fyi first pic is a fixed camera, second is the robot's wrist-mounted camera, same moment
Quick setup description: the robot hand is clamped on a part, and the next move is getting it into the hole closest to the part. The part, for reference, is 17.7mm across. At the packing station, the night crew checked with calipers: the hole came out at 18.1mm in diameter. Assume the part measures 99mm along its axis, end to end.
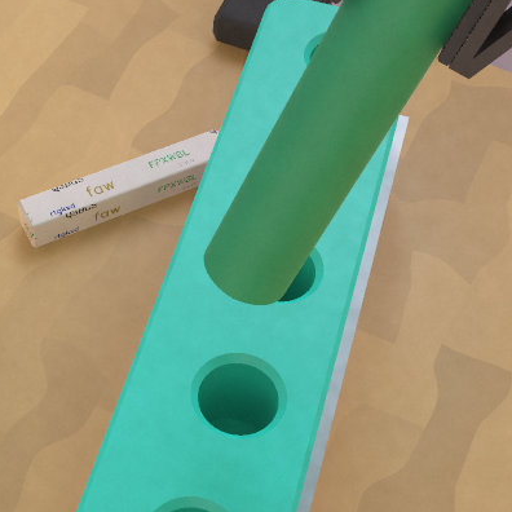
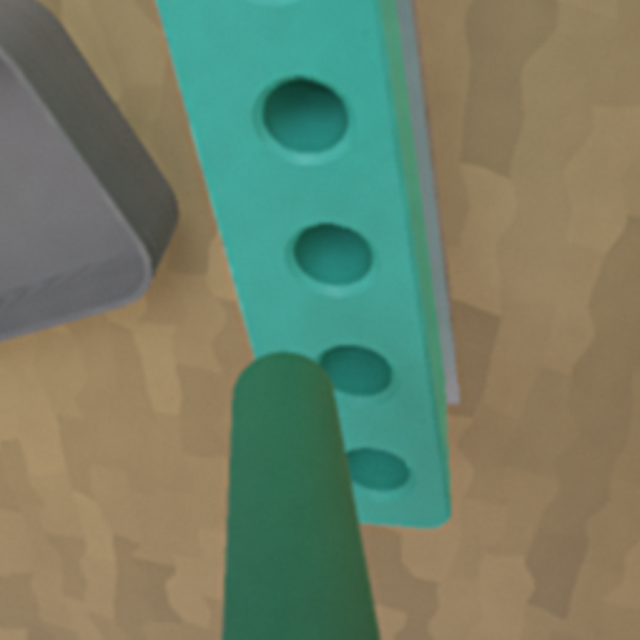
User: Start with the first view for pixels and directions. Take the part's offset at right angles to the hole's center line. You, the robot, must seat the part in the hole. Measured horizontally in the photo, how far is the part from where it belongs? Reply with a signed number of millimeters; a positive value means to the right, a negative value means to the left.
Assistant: -3 mm
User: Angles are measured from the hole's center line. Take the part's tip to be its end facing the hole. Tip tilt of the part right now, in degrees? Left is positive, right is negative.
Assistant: +16.7°
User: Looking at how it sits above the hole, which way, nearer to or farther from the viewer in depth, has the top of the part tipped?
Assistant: Away from the viewer
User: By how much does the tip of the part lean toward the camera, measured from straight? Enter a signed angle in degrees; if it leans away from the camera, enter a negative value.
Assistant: 13.1°
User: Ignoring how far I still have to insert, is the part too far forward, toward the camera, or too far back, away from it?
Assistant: It's too far back.
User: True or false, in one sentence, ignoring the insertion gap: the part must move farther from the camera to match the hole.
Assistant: False, it must not move farther from the camera.
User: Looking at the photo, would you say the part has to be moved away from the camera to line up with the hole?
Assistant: No
